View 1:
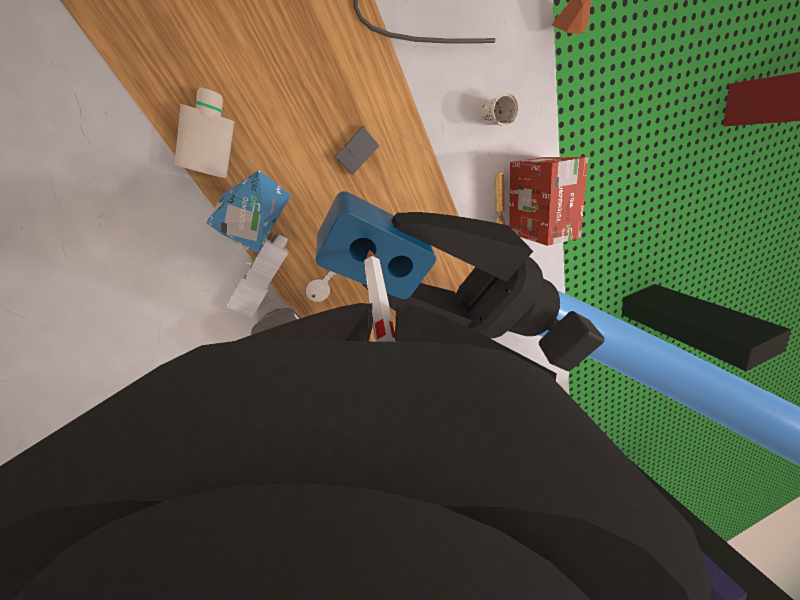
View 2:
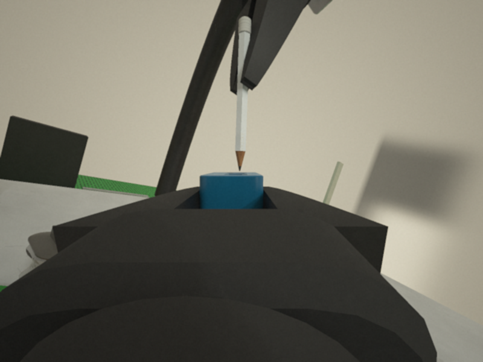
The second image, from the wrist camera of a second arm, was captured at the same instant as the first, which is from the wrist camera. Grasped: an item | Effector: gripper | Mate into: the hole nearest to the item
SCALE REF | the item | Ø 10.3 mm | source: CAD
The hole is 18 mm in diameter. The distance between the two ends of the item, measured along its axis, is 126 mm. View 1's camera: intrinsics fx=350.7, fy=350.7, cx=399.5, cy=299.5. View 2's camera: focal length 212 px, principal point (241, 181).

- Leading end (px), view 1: (369, 250)
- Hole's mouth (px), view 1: (362, 250)
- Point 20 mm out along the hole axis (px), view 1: (365, 266)
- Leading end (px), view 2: (239, 171)
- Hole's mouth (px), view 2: (236, 173)
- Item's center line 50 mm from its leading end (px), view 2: (241, 112)
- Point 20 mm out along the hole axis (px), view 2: (236, 150)
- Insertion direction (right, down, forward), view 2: [0.00, 1.00, 0.07]
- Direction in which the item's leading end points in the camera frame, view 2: [-0.04, 1.00, 0.05]
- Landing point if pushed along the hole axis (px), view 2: (239, 173)
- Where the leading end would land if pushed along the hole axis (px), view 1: (369, 249)
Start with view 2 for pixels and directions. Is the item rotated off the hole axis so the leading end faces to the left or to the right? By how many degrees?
Left, 2°
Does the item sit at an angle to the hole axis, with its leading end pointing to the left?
Yes
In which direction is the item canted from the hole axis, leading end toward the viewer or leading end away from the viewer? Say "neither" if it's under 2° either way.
neither
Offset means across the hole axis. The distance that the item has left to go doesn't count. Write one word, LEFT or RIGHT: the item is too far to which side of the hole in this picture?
RIGHT
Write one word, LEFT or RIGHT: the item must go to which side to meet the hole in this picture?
LEFT
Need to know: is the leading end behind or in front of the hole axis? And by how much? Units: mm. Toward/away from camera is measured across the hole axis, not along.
In front, 4 mm
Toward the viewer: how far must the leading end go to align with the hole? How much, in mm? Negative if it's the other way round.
-4
